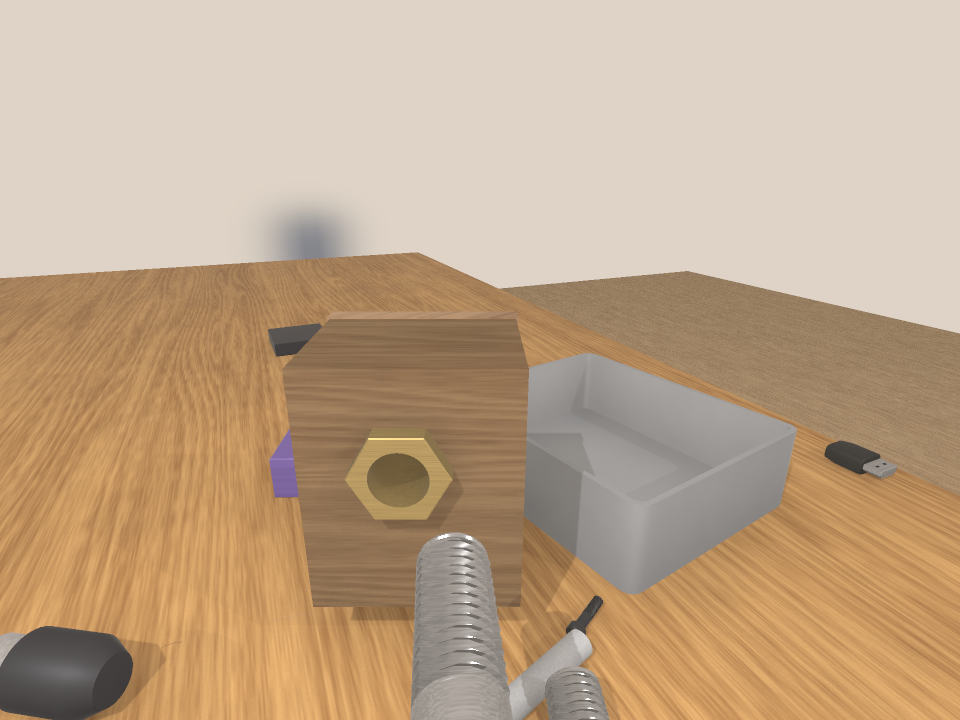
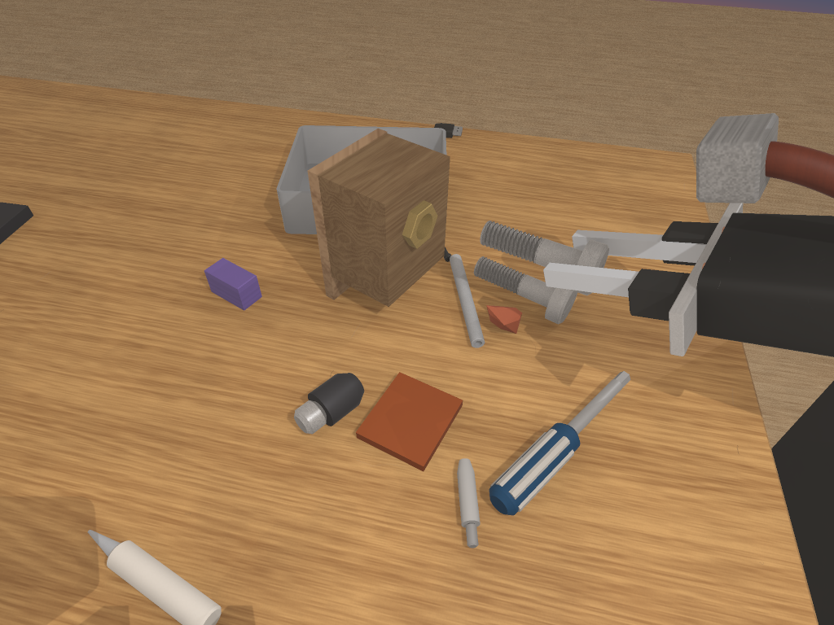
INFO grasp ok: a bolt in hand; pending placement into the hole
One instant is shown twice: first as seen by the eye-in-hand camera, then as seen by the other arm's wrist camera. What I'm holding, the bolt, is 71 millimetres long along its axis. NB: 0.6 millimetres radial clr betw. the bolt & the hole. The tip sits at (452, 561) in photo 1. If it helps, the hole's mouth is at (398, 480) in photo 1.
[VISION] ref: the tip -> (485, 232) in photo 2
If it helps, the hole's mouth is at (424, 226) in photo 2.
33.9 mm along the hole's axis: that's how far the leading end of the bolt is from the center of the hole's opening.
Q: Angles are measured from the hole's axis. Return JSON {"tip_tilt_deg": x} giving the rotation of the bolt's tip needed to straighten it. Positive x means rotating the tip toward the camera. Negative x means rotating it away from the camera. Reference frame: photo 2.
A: {"tip_tilt_deg": -3}
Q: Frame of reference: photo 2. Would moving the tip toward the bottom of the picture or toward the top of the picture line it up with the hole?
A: down
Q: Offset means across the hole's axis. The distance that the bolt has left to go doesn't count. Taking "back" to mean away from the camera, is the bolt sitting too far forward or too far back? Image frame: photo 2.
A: too far back
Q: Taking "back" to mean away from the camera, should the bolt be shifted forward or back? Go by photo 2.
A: forward
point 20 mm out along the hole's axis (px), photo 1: (387, 525)
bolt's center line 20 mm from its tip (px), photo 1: (456, 633)
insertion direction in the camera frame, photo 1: [0.00, -0.35, 0.94]
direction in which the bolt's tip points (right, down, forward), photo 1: [-0.08, -0.33, 0.94]
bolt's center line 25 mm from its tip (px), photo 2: (523, 245)
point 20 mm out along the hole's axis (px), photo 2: (451, 238)
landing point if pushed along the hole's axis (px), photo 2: (439, 213)
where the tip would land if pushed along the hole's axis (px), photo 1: (457, 477)
